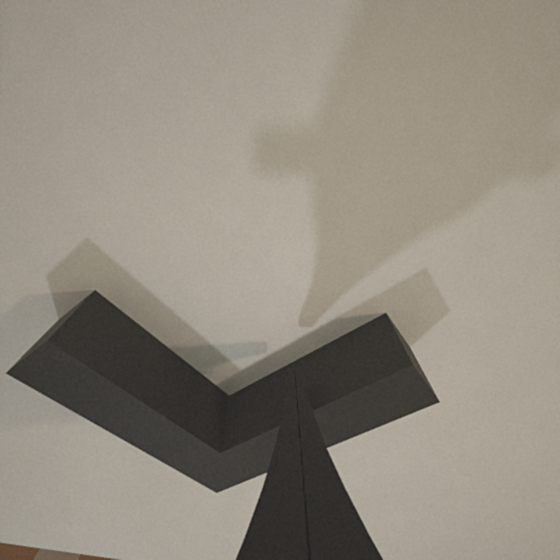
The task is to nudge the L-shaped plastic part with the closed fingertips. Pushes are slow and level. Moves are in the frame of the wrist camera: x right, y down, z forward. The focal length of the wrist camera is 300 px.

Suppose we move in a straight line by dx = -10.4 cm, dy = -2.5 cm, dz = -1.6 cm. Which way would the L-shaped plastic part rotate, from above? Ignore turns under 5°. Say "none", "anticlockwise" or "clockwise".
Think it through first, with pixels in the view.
The push goes from [294, 373] to [36, 324].
In the view, it goes mostly left.
The center of mass is at [233, 400]. Projected to the push's height, it's at [232, 405].
The push's line passes above the center of mass.
Pushing left, above the center of mass, turns it counterclockwise.
Answer: anticlockwise

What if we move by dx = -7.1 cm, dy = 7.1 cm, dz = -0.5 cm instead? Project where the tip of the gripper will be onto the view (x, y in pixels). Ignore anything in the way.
[132, 539]

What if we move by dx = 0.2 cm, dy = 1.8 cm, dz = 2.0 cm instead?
[296, 396]
